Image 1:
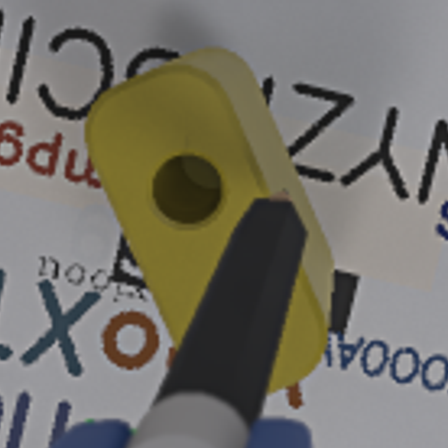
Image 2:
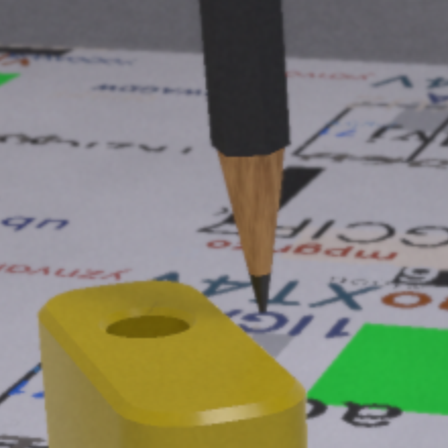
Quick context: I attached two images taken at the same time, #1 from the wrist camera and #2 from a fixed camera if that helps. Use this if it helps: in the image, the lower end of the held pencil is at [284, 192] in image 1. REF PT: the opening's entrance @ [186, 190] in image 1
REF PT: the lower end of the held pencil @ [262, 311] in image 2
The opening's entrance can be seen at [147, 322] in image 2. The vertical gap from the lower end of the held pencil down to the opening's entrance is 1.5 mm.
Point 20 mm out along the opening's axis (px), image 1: [169, 211]
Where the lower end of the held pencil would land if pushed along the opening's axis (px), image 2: [263, 322]
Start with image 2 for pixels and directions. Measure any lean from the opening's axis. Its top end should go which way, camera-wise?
Away from the camera.
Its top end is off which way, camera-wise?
Toward the camera.
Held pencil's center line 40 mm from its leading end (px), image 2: [241, 11]
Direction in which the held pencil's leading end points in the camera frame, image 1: [-0.02, -0.16, 0.99]
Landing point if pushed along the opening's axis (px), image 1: [285, 191]
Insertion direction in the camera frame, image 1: [-0.04, -0.09, 1.00]
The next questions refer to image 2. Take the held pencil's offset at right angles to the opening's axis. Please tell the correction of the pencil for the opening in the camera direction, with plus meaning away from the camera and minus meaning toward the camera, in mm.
+2 mm
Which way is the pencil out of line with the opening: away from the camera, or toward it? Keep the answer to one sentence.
It is out of line toward the camera.
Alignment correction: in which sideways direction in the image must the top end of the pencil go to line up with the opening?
Right
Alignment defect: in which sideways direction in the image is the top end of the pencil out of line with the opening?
Left
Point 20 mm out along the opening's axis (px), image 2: [138, 175]
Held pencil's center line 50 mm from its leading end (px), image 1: [250, 287]
